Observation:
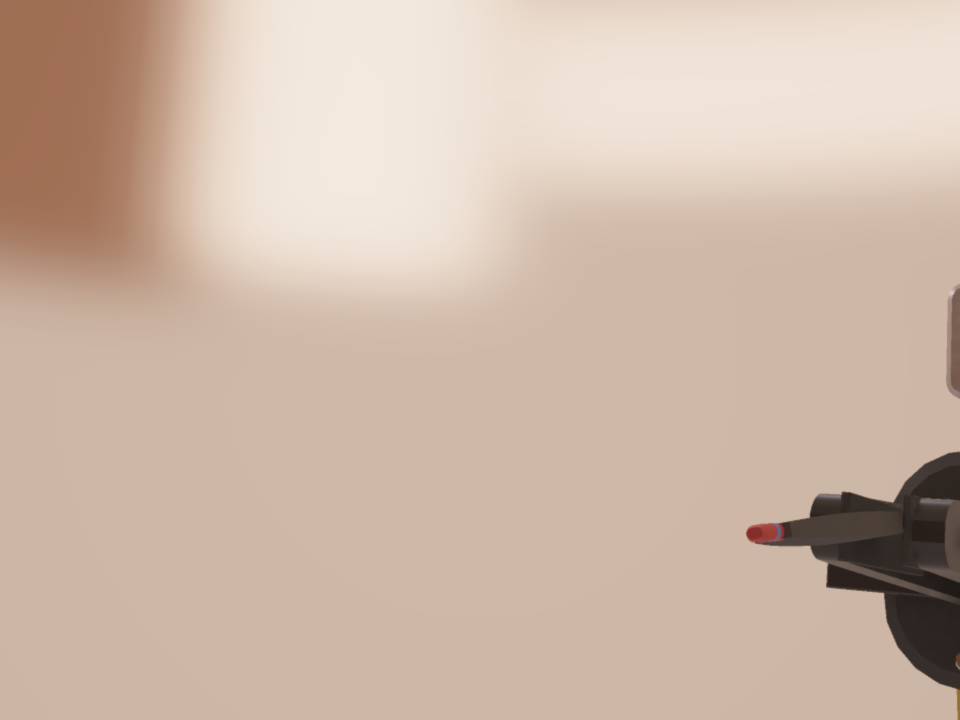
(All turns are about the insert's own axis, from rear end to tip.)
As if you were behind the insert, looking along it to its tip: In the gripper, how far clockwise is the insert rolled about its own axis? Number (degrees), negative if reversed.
13
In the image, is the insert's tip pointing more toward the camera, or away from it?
toward
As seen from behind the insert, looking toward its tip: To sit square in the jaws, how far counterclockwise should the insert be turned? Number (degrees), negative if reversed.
13
